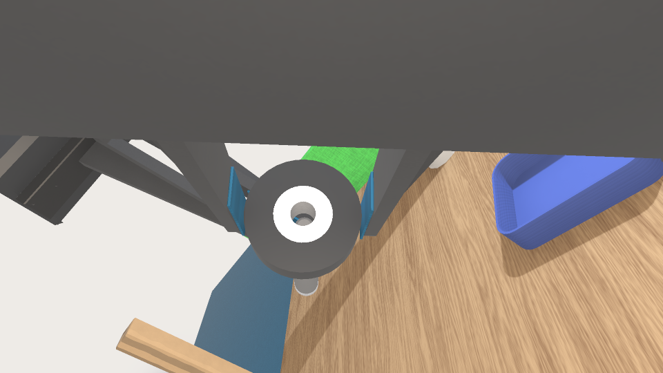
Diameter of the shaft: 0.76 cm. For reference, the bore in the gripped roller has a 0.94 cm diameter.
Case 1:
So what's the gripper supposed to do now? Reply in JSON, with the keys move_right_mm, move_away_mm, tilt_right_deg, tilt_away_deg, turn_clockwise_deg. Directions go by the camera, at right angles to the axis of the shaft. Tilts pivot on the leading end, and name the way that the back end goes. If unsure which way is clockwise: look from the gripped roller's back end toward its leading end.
{"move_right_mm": 0.3, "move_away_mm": -0.4, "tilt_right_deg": 0, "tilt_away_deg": 0, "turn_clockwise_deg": 0}
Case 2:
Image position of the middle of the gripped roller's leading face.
(303, 224)
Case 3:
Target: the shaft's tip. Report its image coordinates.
(304, 225)
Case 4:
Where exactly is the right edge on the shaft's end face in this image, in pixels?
(311, 225)
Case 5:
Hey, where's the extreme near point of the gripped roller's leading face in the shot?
(305, 279)
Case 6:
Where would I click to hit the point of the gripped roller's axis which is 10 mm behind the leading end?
(303, 217)
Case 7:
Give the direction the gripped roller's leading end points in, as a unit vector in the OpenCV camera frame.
[-0.05, 0.35, 0.93]
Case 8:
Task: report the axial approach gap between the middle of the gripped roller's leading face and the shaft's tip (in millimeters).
0.2 mm
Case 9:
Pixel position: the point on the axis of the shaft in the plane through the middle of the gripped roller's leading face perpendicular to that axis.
(304, 225)
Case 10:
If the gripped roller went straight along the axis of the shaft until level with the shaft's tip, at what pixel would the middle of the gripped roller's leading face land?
(303, 224)
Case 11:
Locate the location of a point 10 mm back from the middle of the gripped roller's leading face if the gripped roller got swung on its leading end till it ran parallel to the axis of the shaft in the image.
(303, 217)
